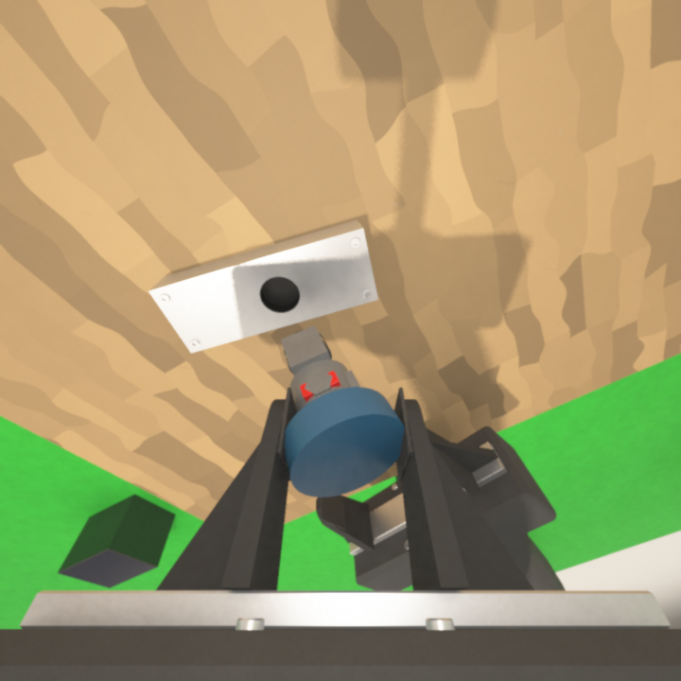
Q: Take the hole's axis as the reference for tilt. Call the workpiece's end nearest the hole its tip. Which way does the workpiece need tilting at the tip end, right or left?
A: Right
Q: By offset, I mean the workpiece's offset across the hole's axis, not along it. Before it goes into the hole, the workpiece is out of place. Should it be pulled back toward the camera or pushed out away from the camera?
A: Pulled back
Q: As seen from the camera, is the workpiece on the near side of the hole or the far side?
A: far
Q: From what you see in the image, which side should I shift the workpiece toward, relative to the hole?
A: The left
